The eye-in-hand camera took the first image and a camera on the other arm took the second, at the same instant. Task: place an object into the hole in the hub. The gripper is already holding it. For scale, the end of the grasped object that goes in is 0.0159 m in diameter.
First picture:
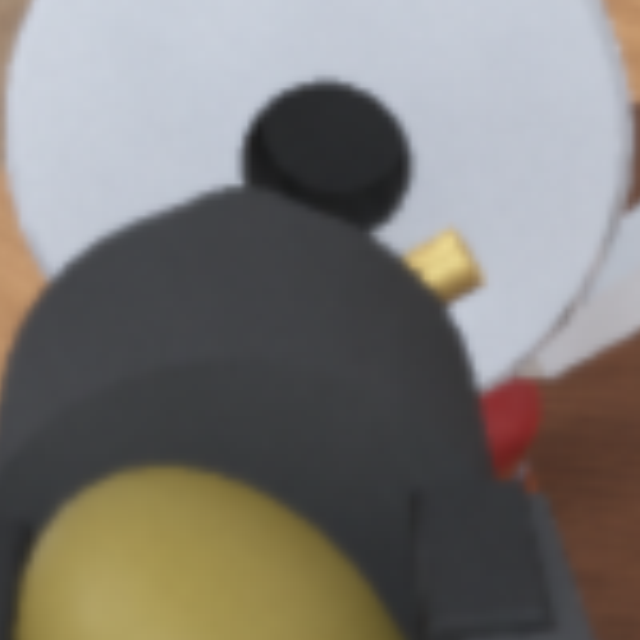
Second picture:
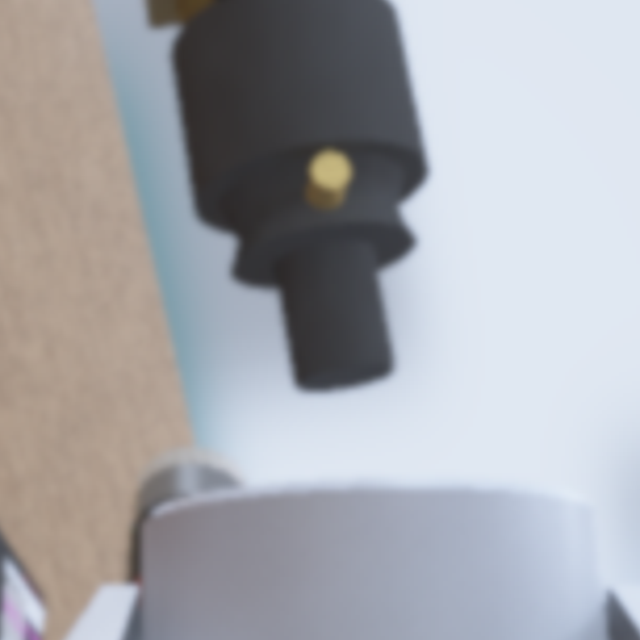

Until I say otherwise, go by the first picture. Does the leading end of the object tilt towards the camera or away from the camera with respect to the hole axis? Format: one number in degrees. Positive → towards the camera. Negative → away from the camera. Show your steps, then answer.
If it were straight, the object would be seen about 18° from end-on
It's seen about 24° from end-on
Its rear end leans 24 - 18 = 6° away from the camera, so its leading end points towards the camera
=> 6
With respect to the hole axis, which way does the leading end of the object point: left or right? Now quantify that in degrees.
left, 7 deg
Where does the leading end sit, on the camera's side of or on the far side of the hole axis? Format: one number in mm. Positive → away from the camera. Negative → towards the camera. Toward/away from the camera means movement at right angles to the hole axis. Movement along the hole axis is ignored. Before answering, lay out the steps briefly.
The first picture: leading end at (240, 263), hole at (326, 164)
The second picture: leading end at (345, 379), hole at (352, 514)
Let g be the gap along the axis, d the offset away from the first picture's camera, and s the offset to the right in the first picture
s ≈ -5.3 mm
In the first picture it looks 10.4 mm out along the axis: 0.26 g + 0.96 d + 0.04 s = 10.4
In the second picture it looks 20.1 mm out along the axis: 0.99 g - 0.09 d + 0.11 s = 20.1
Solving: g = 21.4 mm, d = 5.3 mm
=> 5.3
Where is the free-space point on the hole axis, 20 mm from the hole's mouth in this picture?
(312, 222)
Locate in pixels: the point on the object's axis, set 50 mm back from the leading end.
(237, 555)
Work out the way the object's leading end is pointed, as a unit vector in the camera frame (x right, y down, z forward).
[-0.03, -0.51, 0.86]
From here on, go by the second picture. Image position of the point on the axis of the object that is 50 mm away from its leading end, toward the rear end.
(292, 80)
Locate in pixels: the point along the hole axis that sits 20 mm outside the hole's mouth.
(347, 376)
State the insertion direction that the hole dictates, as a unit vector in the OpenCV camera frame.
[0.02, 0.96, -0.27]
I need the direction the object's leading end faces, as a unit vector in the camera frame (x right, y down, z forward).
[0.16, 0.96, -0.24]
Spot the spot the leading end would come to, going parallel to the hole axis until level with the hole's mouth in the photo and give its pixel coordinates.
(349, 521)
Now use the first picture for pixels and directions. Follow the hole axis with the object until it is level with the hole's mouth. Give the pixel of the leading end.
(261, 198)
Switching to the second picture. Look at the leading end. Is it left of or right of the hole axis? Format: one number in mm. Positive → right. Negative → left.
-0.4
